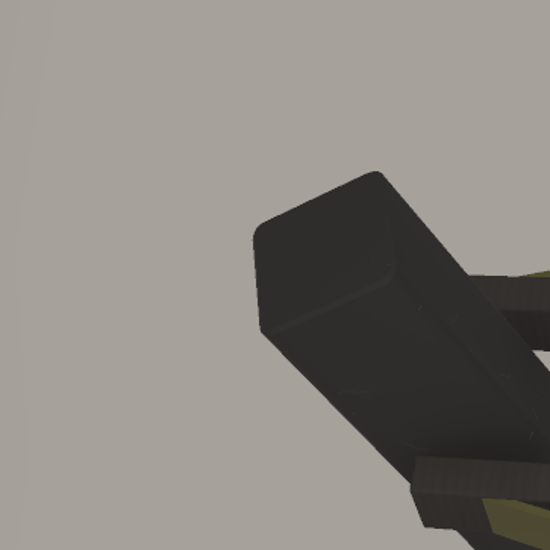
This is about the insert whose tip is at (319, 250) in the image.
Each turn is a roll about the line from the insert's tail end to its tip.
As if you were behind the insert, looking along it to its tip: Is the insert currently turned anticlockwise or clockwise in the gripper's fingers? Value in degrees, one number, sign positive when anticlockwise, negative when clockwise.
-18

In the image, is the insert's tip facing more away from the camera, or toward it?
toward
